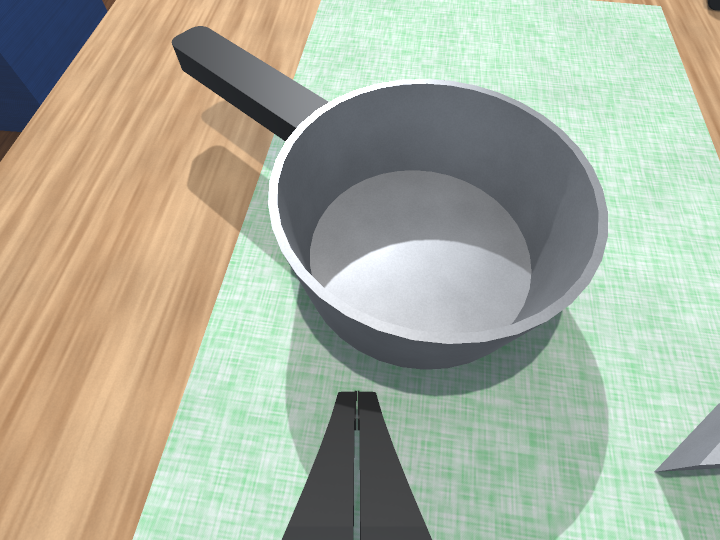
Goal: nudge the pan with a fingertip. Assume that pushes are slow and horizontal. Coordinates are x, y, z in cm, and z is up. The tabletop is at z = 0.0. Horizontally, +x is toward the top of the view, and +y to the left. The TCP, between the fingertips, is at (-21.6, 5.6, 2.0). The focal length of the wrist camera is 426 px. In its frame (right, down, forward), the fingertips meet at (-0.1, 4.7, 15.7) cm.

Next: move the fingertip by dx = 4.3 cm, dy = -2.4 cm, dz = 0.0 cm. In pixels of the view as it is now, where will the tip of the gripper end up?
(413, 292)

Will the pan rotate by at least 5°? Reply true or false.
true
